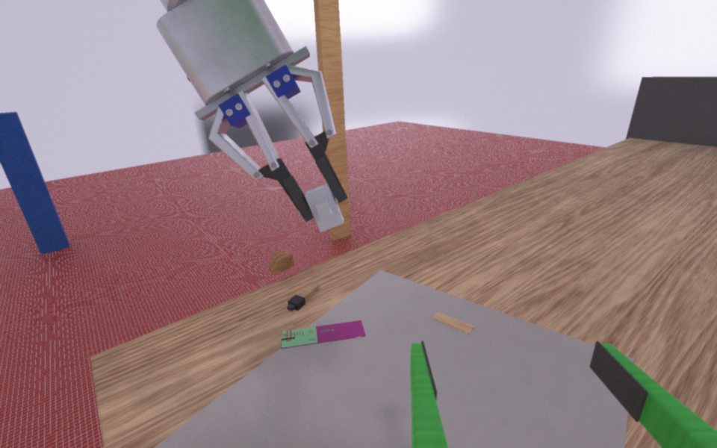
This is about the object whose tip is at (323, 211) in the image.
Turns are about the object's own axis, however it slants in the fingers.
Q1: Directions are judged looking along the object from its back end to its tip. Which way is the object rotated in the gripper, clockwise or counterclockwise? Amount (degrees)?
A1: 8 degrees counterclockwise
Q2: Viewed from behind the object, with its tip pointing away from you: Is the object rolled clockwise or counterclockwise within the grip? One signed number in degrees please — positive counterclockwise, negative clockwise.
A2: 8
